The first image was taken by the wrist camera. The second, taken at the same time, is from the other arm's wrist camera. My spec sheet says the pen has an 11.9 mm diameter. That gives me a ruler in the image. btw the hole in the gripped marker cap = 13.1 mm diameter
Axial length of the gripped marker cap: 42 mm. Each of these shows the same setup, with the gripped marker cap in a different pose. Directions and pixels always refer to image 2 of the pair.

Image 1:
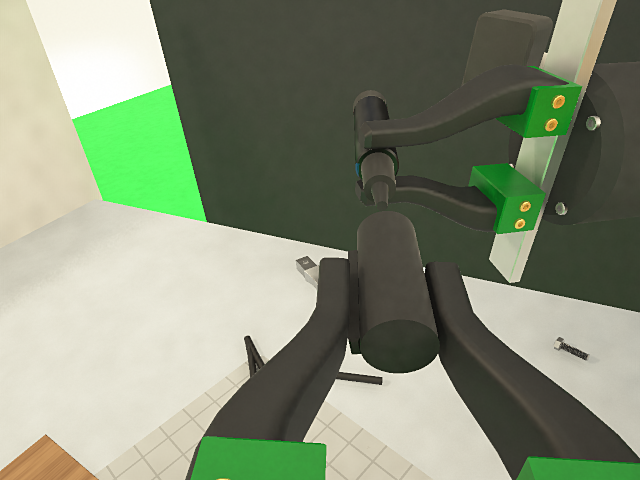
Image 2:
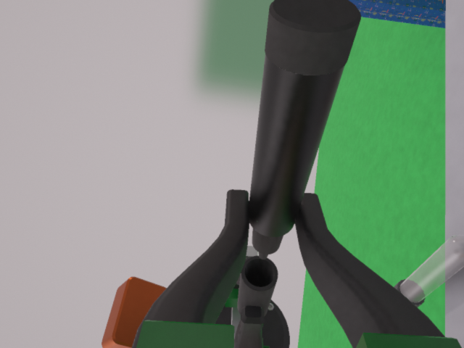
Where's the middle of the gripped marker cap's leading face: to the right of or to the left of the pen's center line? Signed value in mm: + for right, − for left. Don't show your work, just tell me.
0

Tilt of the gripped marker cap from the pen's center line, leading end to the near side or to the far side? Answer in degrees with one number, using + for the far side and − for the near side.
0

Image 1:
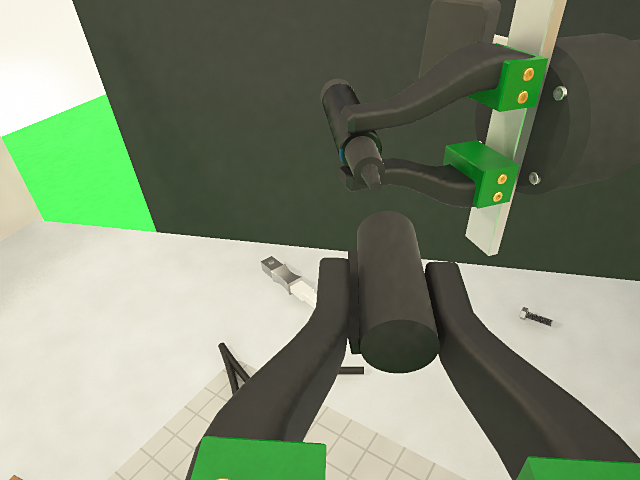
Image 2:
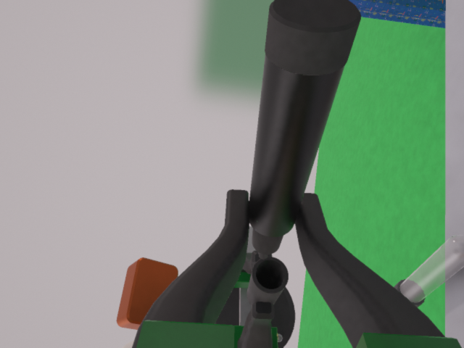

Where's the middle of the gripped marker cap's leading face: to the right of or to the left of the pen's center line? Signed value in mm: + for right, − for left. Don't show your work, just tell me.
5

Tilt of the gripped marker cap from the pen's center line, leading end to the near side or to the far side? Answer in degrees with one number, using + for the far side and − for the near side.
-8

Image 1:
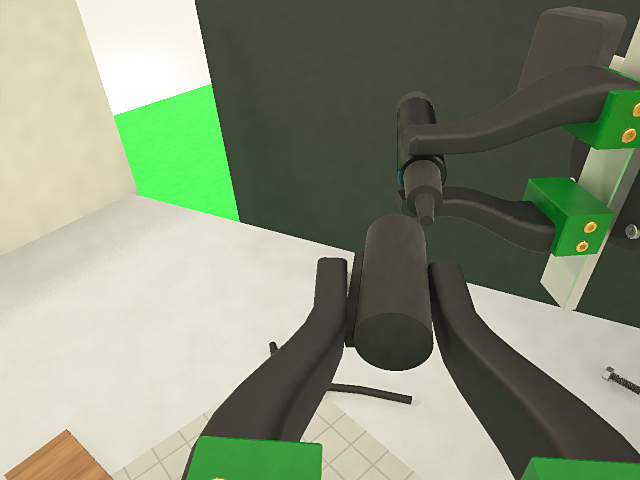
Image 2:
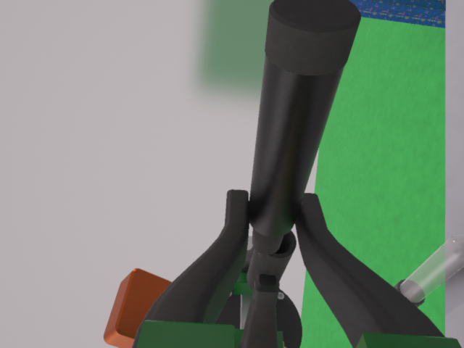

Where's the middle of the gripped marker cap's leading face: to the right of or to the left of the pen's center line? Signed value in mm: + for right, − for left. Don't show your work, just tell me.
4

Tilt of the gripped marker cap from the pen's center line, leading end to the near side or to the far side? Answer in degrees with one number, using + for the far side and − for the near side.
0

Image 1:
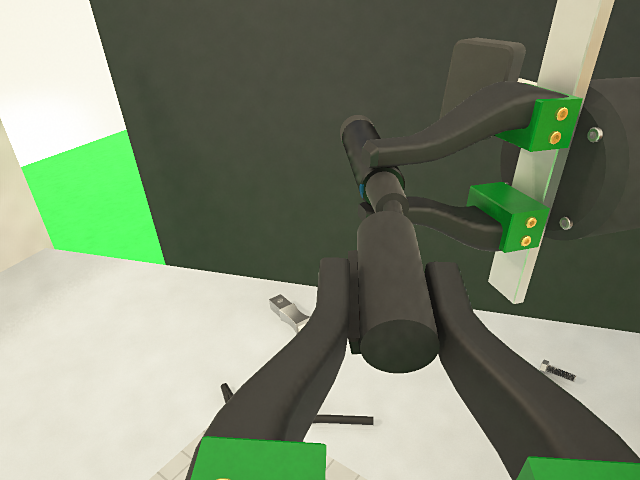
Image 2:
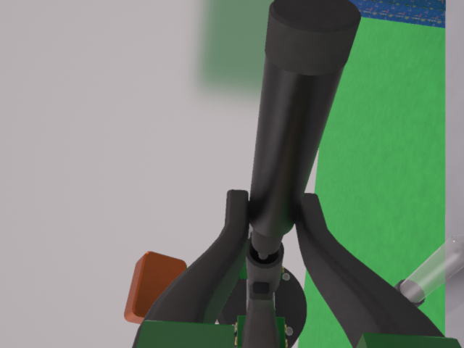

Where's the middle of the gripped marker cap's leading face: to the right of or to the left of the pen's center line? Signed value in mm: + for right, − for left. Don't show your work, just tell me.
0

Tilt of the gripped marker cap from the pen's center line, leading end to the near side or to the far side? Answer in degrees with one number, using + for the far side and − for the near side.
-7

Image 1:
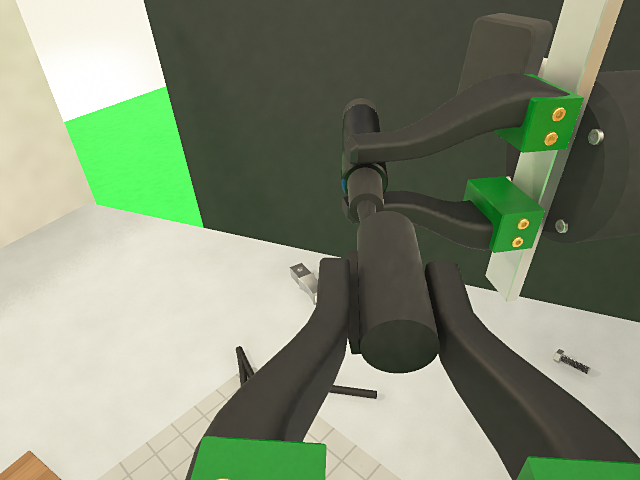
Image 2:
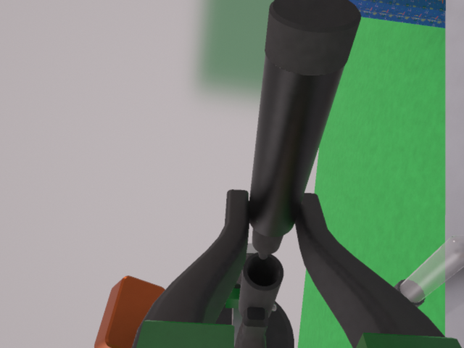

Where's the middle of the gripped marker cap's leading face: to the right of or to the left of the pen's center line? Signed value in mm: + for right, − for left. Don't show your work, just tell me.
1

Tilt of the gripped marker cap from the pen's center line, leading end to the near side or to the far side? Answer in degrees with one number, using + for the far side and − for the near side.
0
